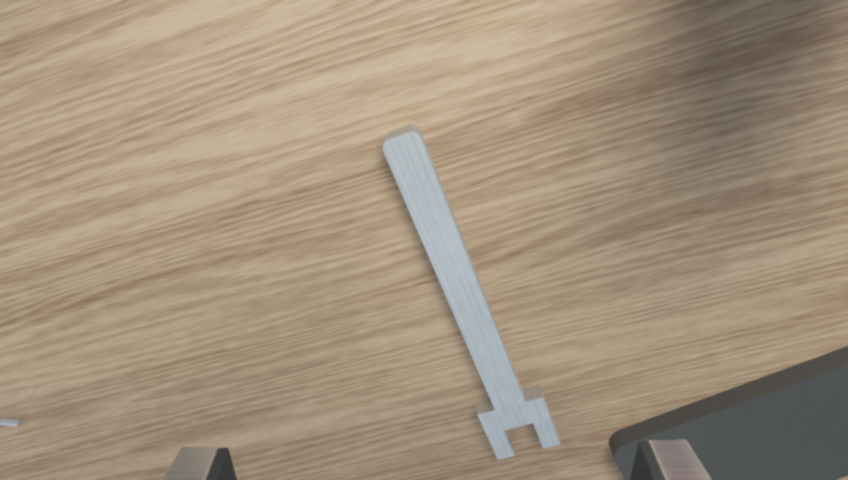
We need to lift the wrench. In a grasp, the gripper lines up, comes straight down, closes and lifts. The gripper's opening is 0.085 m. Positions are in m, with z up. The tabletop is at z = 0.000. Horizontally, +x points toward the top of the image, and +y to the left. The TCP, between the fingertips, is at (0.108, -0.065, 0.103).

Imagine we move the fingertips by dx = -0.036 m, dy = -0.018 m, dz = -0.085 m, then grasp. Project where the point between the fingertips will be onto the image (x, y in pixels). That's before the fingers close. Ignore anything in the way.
(477, 340)

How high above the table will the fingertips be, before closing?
0.018 m

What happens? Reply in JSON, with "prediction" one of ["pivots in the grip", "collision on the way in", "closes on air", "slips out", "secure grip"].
{"prediction": "closes on air"}
